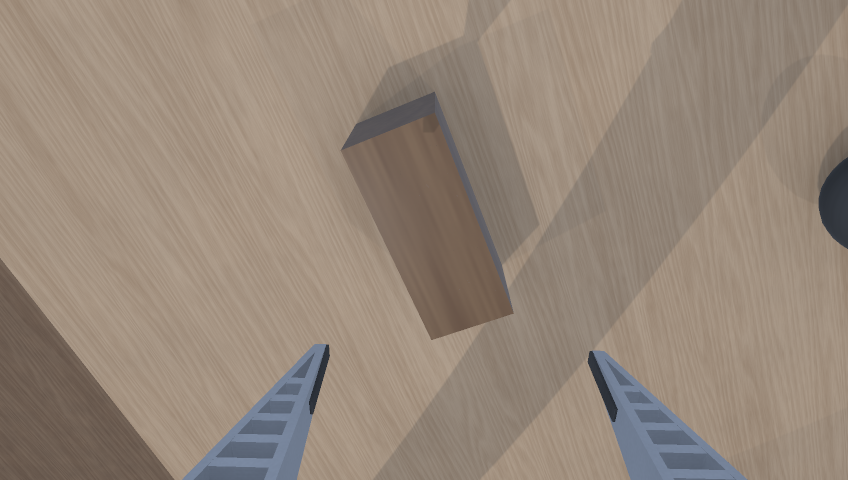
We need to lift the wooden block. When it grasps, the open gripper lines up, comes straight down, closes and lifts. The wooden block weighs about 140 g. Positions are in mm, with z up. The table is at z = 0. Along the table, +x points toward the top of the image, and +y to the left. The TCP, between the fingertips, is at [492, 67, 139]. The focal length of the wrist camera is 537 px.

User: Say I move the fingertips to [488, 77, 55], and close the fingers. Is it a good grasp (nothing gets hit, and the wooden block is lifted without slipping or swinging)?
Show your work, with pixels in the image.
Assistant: Open fingertips: [341, 244] and [517, 248]
Their height above the table: 55 mm
Way in: clear.
Between the pads: nothing. They close 4 mm short of it.
Answer: No.

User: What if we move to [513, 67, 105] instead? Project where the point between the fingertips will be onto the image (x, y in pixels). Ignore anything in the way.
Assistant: [456, 245]

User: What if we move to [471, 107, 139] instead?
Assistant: [335, 404]

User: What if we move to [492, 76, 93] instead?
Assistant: [430, 279]

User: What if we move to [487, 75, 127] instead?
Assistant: [432, 343]
